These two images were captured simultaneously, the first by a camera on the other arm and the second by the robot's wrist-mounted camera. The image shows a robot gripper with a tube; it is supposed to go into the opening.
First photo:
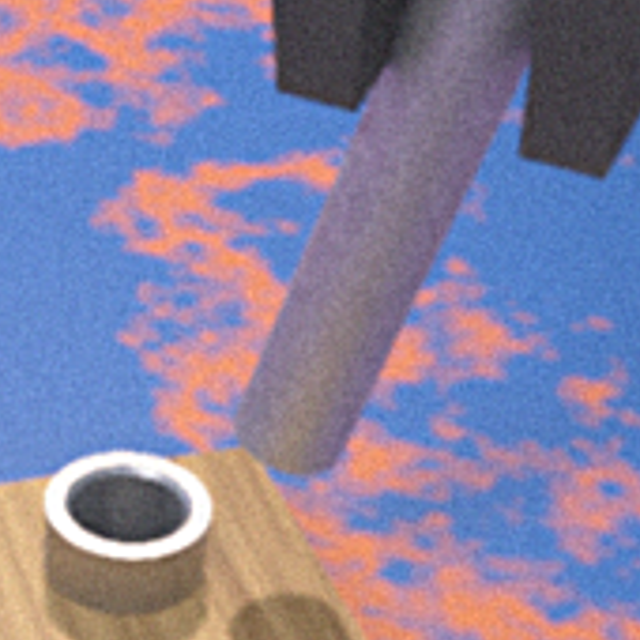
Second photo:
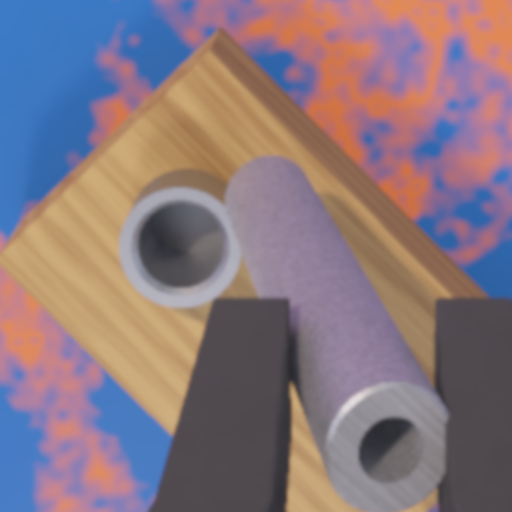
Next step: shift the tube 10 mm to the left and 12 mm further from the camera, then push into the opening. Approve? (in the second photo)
Not yet. Swing the tube's tail end 12 degrees to the left and 4 degrees further from the camera, pivoting on its leading end. Then make that move, and guide it straight in.

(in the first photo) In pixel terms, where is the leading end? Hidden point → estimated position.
x=287, y=435

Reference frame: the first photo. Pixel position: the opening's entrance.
x=128, y=503

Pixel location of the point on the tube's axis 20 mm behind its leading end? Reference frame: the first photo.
x=355, y=284

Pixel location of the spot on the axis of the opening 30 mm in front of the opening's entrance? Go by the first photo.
x=149, y=256

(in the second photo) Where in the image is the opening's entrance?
x=180, y=247

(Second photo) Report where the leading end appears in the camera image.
x=268, y=198

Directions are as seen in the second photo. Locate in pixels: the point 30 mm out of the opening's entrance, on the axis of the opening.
x=146, y=347

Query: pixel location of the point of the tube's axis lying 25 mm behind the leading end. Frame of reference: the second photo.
x=303, y=270

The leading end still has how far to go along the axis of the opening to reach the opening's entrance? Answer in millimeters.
7 mm

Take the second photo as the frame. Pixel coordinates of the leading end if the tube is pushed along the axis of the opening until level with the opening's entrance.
x=272, y=179

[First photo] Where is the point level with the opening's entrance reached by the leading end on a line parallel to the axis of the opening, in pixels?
x=279, y=492
